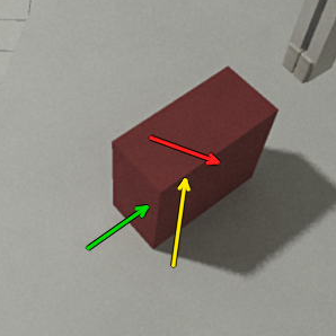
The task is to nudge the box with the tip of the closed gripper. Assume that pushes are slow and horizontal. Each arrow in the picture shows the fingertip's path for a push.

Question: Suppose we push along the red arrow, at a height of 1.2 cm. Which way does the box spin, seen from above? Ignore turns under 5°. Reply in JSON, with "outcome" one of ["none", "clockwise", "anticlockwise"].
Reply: {"outcome": "clockwise"}
